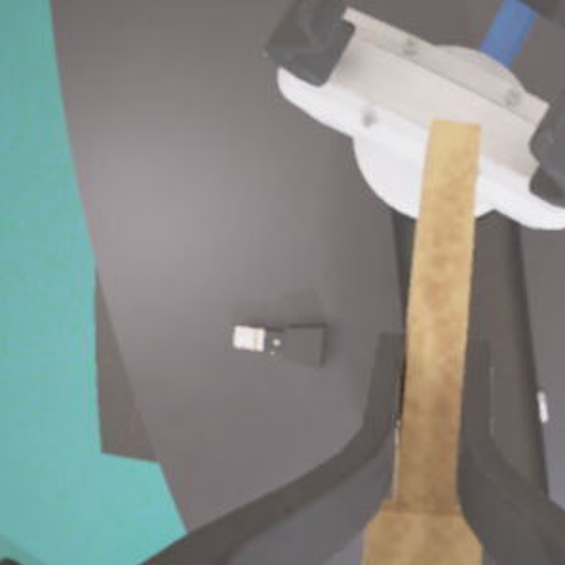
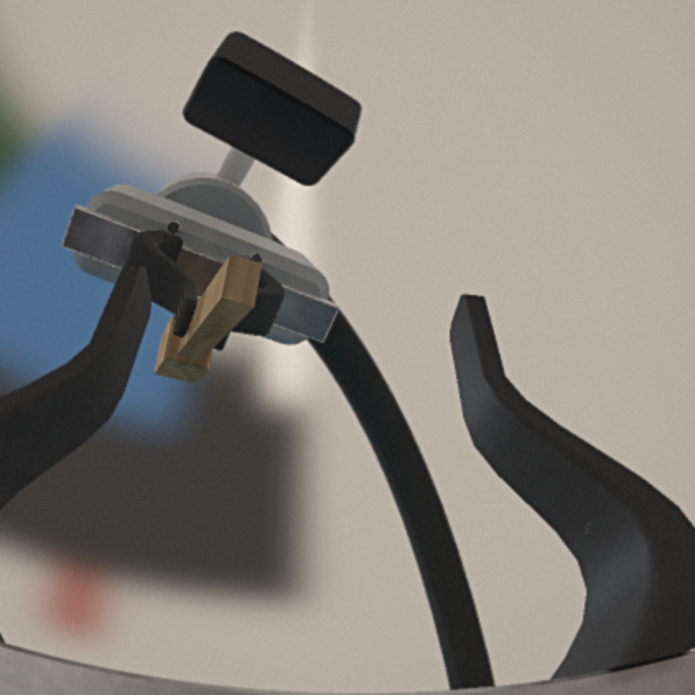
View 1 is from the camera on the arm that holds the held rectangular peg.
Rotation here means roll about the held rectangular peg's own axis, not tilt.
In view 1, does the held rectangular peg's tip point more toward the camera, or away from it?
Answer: away
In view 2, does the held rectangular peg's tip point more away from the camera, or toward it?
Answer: toward
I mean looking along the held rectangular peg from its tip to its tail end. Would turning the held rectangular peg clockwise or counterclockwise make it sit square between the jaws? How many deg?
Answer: clockwise, 5°
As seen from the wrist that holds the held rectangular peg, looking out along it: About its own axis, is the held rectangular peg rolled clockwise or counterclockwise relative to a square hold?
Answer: clockwise
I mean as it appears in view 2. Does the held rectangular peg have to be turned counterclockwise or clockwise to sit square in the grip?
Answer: clockwise
